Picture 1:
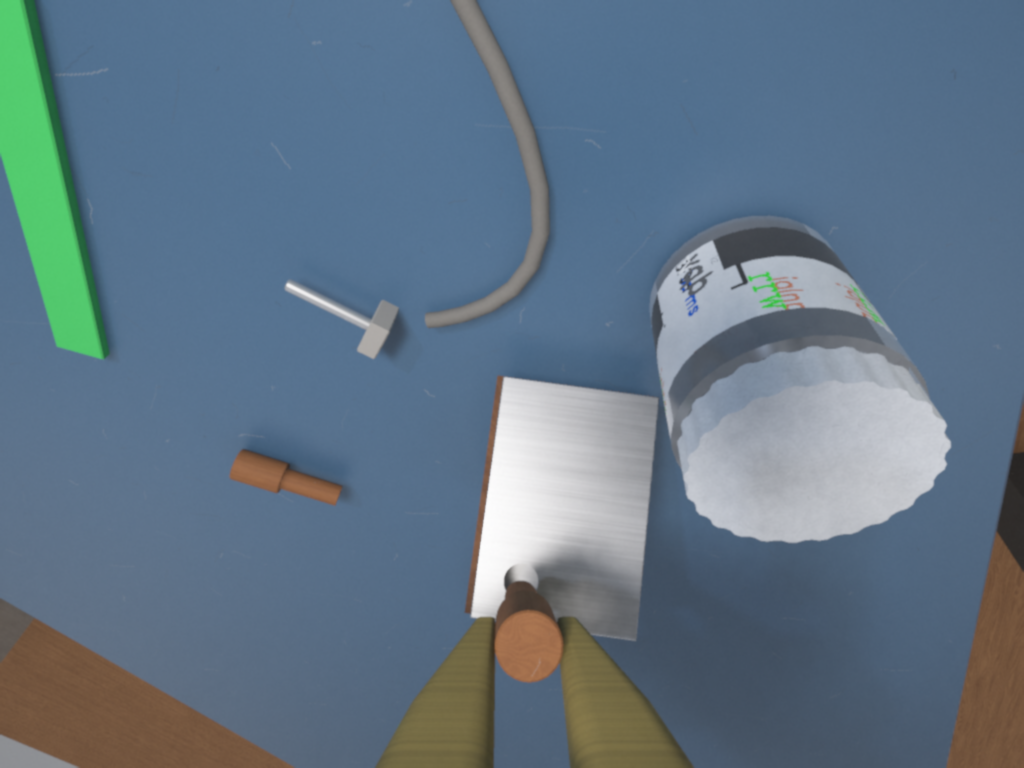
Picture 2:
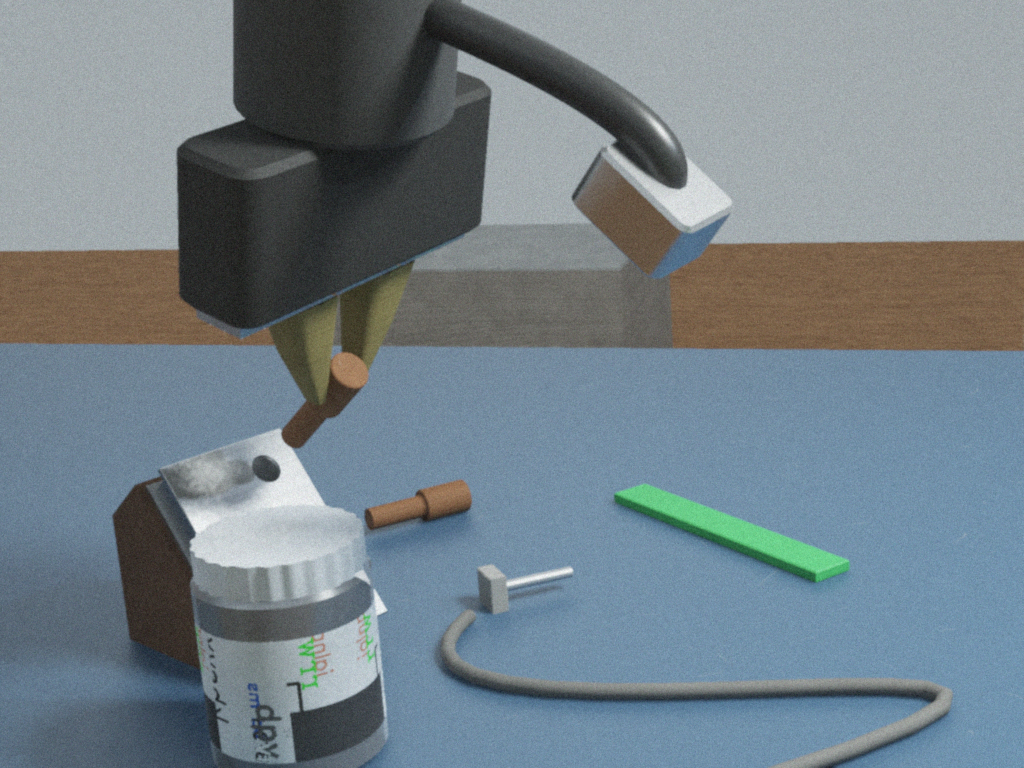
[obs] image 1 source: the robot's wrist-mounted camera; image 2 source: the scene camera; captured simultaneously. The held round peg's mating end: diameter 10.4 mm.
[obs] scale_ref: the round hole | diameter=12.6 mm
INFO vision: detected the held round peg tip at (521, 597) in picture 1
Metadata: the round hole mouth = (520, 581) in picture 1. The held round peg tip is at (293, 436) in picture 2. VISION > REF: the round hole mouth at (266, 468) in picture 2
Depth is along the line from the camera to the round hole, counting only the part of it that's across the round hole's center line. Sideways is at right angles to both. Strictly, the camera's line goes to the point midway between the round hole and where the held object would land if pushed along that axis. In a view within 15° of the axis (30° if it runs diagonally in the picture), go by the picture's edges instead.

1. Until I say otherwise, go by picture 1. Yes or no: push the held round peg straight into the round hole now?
Yes. It's lined up and straight, so push it straight in.
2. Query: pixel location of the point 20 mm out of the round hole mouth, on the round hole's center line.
(522, 593)
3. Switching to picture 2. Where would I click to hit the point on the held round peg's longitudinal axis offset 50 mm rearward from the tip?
(349, 370)
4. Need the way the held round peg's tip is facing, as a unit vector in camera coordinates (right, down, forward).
[-0.50, 0.51, 0.70]
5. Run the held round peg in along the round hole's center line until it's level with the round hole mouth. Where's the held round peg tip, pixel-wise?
(267, 467)
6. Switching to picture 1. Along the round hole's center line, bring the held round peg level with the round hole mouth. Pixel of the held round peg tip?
(518, 582)
